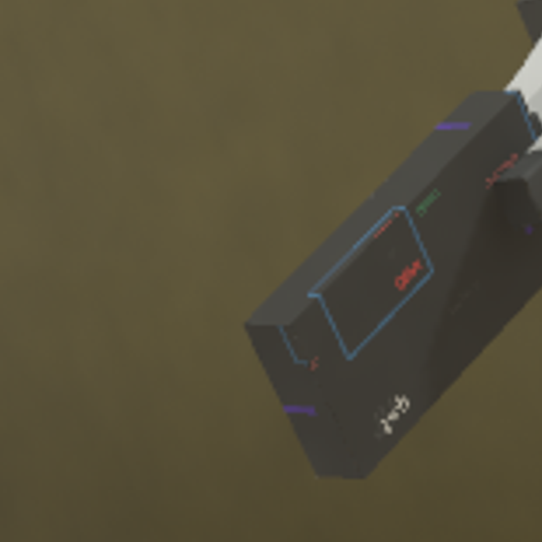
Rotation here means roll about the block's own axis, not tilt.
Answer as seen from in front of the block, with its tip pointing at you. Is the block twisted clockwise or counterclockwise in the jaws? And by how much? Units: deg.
clockwise, 8 degrees
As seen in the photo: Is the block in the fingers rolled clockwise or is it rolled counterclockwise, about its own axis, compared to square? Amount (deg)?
clockwise, 8 degrees
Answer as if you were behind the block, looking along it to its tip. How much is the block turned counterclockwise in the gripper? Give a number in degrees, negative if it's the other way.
8
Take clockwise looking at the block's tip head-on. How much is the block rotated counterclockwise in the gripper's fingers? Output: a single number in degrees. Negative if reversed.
-8
